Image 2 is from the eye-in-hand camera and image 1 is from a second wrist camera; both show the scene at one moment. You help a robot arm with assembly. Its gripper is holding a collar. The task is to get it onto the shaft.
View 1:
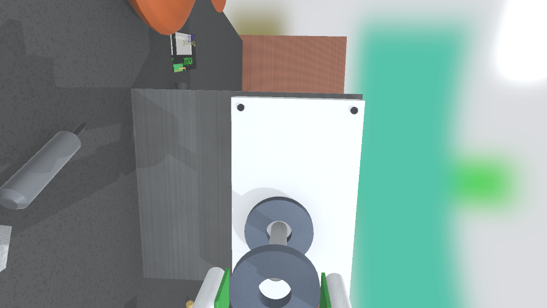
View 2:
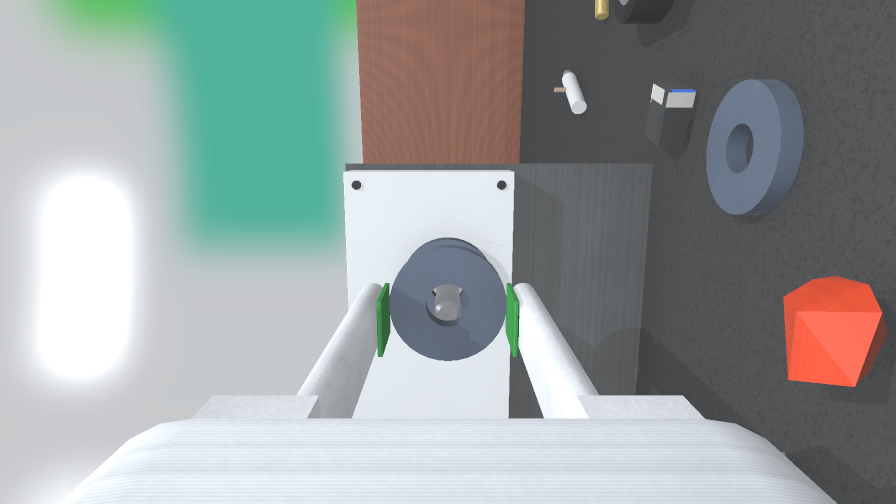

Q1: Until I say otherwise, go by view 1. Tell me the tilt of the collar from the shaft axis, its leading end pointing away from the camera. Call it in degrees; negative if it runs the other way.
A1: 0
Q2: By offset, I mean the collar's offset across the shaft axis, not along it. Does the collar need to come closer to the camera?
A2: Yes.
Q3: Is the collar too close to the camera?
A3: No.
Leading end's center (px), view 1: (275, 284)
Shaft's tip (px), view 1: (275, 273)
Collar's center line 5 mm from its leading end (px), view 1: (274, 291)
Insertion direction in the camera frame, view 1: [0.05, -0.21, 0.98]
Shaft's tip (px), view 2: (447, 314)
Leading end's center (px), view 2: (448, 300)
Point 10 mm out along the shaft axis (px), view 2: (447, 324)
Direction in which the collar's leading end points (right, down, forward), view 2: [0.00, -0.19, 0.98]
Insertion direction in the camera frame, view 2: [0.00, -0.19, 0.98]
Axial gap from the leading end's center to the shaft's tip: 0.2 mm
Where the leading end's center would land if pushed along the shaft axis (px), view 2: (448, 300)
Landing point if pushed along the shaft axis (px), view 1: (275, 284)
